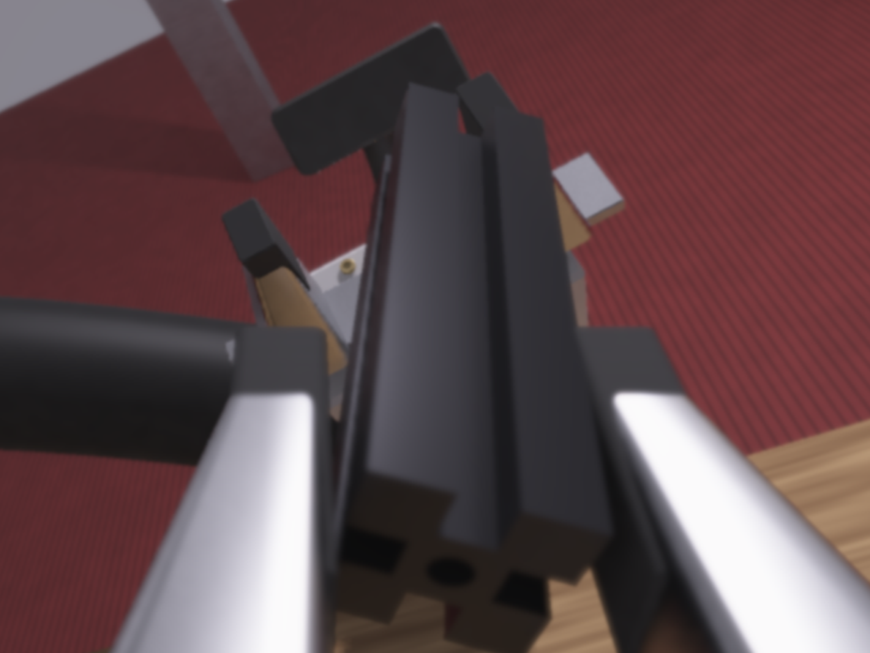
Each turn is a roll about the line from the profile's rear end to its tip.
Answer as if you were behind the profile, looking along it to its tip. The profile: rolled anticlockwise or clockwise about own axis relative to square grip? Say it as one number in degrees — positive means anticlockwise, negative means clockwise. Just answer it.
-12
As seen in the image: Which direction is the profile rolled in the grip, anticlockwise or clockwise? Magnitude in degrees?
clockwise, 12 deg
